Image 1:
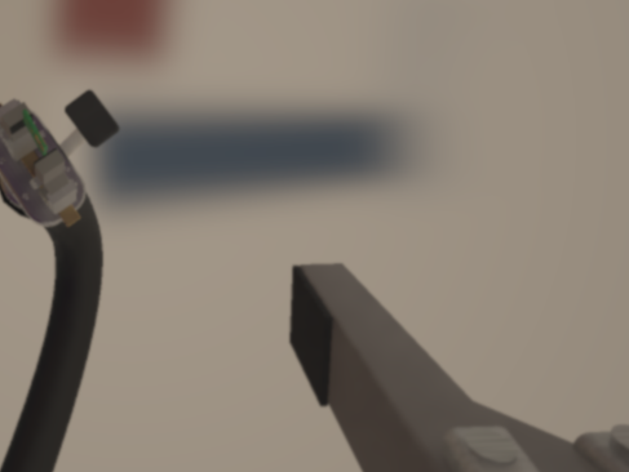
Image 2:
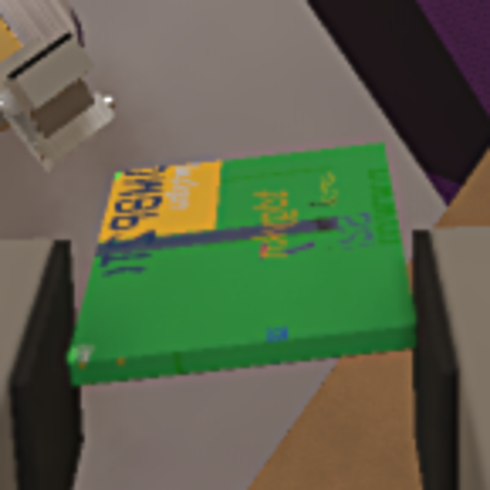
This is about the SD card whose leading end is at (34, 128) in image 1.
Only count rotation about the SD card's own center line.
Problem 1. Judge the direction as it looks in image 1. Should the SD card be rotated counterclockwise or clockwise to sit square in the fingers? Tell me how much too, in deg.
5.1 degrees counterclockwise
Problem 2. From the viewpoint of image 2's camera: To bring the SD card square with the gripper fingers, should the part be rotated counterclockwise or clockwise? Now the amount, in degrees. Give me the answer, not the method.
5.1 degrees clockwise
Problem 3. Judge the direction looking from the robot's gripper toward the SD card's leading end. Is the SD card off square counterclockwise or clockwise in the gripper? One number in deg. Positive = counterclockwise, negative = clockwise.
5.1
